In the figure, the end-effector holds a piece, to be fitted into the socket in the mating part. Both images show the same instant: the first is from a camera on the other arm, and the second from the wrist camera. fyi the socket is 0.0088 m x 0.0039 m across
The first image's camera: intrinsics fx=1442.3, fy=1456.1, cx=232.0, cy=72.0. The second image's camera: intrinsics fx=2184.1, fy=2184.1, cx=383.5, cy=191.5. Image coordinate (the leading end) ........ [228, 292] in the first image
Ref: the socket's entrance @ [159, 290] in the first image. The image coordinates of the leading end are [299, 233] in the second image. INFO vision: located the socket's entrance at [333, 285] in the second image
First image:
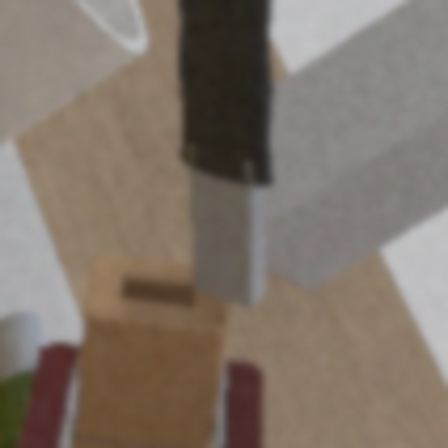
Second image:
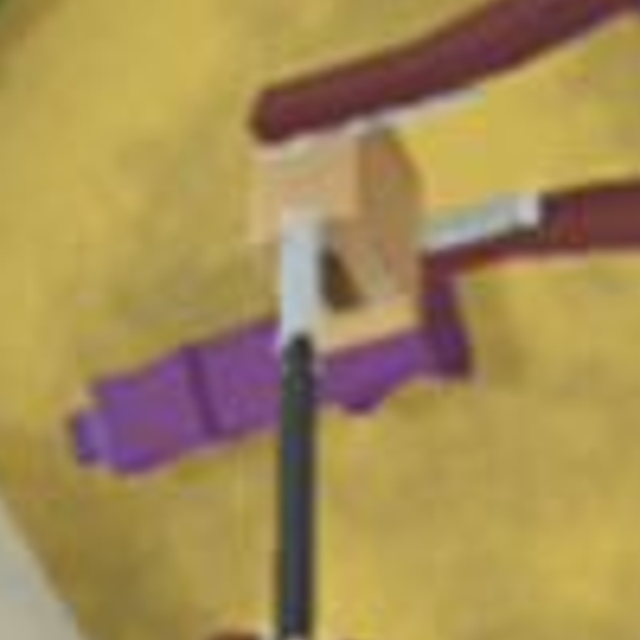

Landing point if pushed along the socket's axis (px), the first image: [228, 297]
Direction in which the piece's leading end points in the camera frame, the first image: [0.01, 0.88, 0.48]
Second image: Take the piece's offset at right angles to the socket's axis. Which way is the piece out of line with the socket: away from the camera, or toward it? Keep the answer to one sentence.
It is out of line toward the camera.
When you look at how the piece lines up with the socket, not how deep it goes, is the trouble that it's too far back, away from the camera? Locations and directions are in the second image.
No
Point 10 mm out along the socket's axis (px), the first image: [167, 218]
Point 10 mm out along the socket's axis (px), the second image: [328, 358]
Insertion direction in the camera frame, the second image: [0.03, -0.65, 0.76]
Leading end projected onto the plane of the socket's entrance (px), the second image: [299, 229]
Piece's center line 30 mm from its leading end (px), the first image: [224, 60]
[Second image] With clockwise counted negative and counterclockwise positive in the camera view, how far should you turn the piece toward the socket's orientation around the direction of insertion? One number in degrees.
+29°
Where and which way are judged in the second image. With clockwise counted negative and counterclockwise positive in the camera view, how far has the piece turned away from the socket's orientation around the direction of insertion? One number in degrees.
-29°
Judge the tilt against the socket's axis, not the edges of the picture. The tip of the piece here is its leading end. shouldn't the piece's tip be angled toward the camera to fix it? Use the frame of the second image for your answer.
no
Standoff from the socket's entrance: 1 mm
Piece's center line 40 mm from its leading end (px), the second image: [293, 597]
